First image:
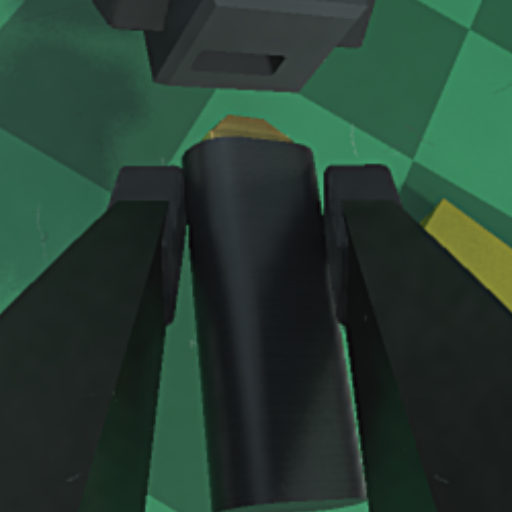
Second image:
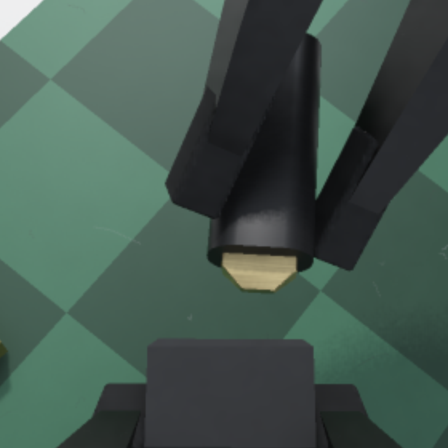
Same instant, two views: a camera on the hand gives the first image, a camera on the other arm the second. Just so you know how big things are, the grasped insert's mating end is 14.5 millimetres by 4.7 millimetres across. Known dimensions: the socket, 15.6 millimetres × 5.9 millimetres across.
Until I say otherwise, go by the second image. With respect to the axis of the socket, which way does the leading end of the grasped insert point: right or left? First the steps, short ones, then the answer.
Leading end at (257, 291)
30 mm back along its center line: (266, 154)
If it were straight, that would be at (256, 147)
The difference has a component of 10.0 px right
At about 4.91 px/mm, that's 10.0 / 4.91 = 2.0 mm
Its back end leans asin(2.0 / 30) = 4° that way, so its leading end points left
Answer: Left
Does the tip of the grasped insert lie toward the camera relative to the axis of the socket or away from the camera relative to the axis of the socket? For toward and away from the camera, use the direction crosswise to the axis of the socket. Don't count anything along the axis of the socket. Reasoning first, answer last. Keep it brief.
The second image: leading end at (257, 291), socket at (244, 353)
The first image: leading end at (243, 119), socket at (238, 63)
Let g be the gap along the axis, d the offset away from the second image's camera, and s the offset to the right in the second image
s ≈ 2.5 mm
In the second image it looks 12.0 mm out along the axis: 0.98 g - 0.18 d = 12.0
In the first image it looks 8.7 mm out along the axis: 0.84 g + 0.45 d - 0.29 s = 8.7
Solving: g = 12.0 mm, d = -1.4 mm
Answer: Toward
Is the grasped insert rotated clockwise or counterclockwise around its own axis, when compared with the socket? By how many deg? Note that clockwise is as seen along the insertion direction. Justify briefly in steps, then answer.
Across its leading end, its midline runs from (241, 290) to (274, 292)
Matched to the socket, that would run from (241, 289) to (274, 292)
So it's rolled about 2° clockwise
Answer: 2° clockwise
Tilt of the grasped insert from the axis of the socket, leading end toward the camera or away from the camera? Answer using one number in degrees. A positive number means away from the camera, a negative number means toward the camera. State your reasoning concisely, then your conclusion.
Leading end at (257, 291)
30 mm back along its center line: (266, 154)
If it were straight, that would be at (256, 147)
The difference has a component of 6.1 px away from the camera
At about 2.13 px/mm, that's 6.1 / 2.13 = 2.9 mm
Its back end leans asin(2.9 / 30) = 6° that way, so its leading end points toward the camera
Answer: -6
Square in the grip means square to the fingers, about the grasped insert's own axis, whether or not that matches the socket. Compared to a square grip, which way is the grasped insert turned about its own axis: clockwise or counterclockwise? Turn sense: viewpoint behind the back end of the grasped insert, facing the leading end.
Clockwise
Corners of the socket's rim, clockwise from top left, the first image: (201, 49), (287, 56), (272, 76), (188, 70)
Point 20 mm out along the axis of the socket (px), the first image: (265, 169)
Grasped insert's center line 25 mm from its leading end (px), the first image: (262, 274)
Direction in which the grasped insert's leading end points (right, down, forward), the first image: [-0.10, -0.87, 0.48]
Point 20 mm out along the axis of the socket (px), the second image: (244, 253)
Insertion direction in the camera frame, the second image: [-0.01, 0.96, -0.26]
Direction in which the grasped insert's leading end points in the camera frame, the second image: [-0.08, 0.93, -0.35]
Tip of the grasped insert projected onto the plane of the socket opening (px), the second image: (258, 352)
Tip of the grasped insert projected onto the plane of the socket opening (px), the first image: (227, 57)
